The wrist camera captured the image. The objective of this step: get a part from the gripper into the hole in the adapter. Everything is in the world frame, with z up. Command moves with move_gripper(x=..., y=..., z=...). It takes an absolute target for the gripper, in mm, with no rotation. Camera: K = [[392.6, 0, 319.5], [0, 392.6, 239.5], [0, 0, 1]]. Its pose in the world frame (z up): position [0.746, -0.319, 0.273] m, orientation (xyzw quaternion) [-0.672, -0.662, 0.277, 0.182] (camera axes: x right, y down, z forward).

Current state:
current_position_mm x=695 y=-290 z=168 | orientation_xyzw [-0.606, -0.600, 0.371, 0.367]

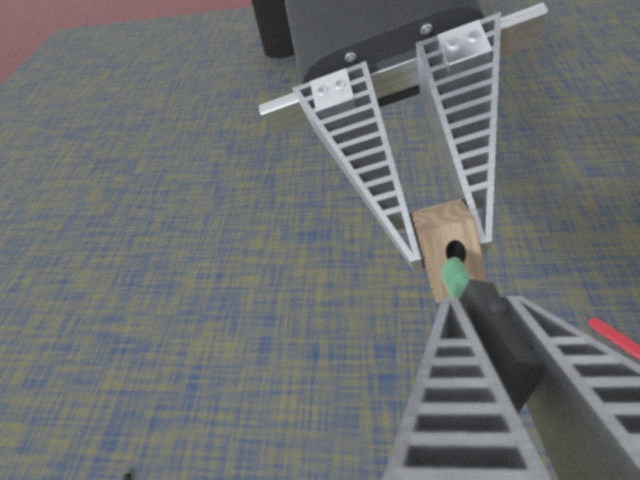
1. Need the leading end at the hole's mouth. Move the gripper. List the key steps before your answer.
Now at x=695 y=-290 z=168
Move by x=-10 y=4 z=-5
x: 695 - 10 = 685
y: -290 + 4 = -286
z: 168 - 5 = 163
Answer: move_gripper(x=685, y=-286, z=163)

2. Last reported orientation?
[-0.606, -0.600, 0.371, 0.367]
